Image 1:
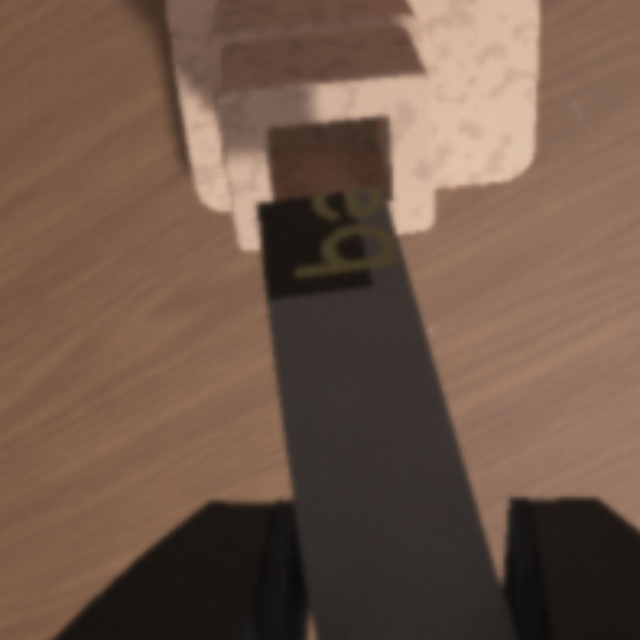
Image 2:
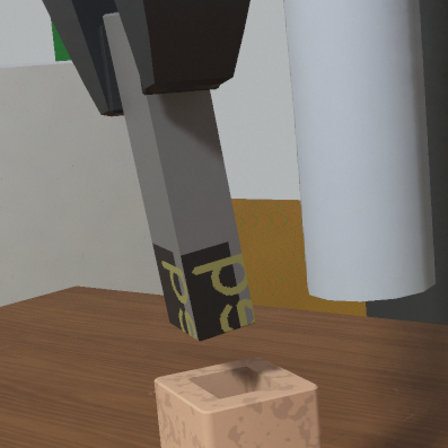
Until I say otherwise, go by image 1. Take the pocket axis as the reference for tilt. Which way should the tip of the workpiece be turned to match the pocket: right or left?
Right
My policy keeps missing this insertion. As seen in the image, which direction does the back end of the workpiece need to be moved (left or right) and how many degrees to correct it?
Left, 2 degrees
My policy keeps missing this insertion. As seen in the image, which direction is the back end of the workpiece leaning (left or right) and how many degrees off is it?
Right, 2 degrees
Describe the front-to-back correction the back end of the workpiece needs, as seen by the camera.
Leaning toward the camera
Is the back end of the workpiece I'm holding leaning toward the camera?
No.
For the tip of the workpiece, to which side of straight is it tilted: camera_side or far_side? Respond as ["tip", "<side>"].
["tip", "camera_side"]
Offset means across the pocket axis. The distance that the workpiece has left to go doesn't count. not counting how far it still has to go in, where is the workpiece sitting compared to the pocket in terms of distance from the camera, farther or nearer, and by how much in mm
farther, 3 mm
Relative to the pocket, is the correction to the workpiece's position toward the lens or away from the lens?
Toward the lens
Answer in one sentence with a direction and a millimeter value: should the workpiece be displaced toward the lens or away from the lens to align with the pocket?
It should be displaced 3 mm toward the lens.
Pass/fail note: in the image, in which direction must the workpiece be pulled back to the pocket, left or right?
Right
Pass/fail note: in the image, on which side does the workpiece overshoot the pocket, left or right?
Left
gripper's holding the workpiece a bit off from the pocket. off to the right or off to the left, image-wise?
to the left
